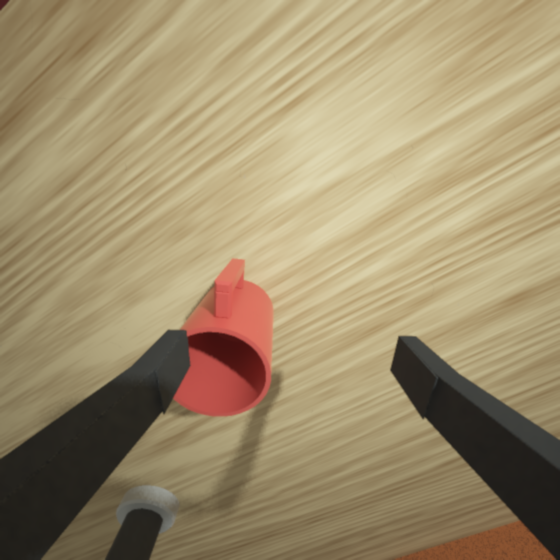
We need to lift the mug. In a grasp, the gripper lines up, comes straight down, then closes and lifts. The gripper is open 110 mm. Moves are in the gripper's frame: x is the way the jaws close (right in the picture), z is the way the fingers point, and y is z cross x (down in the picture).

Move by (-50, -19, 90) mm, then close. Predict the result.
It's held firmly, and lifts cleanly.

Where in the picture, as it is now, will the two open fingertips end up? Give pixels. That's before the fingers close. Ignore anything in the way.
(168, 265) and (292, 269)

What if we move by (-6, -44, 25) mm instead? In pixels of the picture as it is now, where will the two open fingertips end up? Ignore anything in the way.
(187, 255) and (377, 261)
